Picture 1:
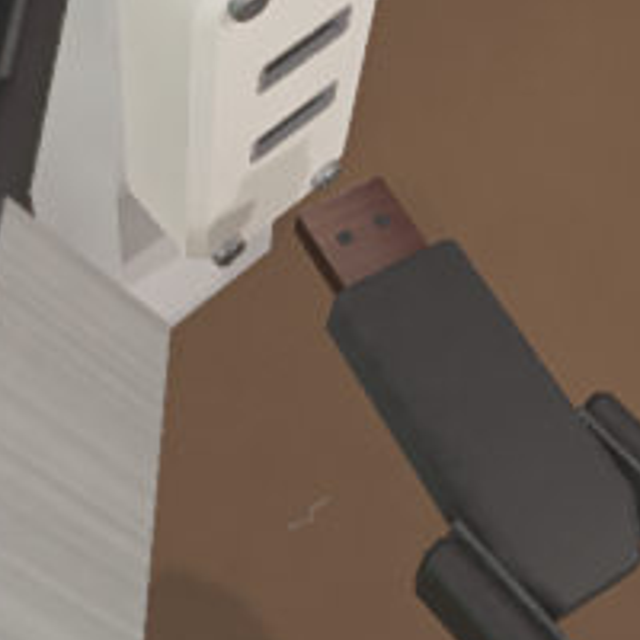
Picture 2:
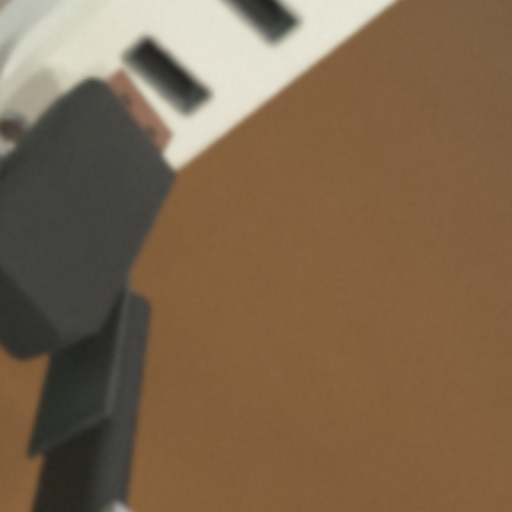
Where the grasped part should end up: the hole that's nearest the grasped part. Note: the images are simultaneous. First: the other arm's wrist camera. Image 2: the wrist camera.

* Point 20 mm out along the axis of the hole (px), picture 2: (147, 154)
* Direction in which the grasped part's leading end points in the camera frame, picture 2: [0.16, -0.49, 0.86]
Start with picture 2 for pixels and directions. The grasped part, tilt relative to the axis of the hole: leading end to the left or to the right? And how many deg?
Right, 7.7 deg
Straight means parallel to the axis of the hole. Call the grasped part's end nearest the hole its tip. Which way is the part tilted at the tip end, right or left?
Right
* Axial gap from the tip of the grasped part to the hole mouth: 11 mm
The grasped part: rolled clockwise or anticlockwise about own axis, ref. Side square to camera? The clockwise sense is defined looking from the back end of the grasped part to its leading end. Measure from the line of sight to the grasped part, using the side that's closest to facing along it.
Clockwise
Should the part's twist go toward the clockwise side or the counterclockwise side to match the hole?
counterclockwise
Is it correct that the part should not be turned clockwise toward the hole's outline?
Yes
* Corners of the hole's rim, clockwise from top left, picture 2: (123, 58), (147, 36), (210, 94), (186, 114)
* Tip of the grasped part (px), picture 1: (336, 201)
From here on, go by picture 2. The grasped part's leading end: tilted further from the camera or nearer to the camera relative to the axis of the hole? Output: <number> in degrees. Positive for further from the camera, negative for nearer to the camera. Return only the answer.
9.1
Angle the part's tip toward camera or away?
toward
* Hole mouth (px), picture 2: (167, 76)
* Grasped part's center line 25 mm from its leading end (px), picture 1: (450, 374)
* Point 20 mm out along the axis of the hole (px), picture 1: (403, 236)
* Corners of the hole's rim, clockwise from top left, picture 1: (256, 140), (333, 83), (329, 103), (254, 160)
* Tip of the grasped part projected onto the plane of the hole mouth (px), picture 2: (148, 67)
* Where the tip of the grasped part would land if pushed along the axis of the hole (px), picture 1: (276, 138)
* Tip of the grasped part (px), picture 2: (137, 108)
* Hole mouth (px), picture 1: (294, 121)
